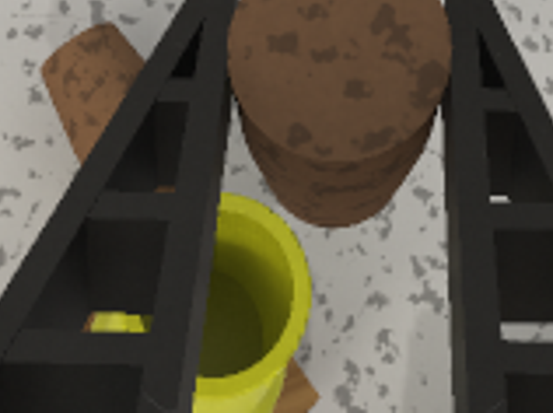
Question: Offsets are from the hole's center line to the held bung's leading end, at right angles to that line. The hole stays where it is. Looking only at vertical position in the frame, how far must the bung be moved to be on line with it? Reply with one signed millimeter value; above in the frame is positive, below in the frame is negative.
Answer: -4 mm
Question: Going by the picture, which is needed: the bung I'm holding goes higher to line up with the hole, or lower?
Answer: lower
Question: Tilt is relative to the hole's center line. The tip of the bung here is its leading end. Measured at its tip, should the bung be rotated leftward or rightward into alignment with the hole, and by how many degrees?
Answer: Leftward, 9°
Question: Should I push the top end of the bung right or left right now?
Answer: Right
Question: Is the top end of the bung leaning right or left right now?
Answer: Left
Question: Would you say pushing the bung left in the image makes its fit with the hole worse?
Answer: No
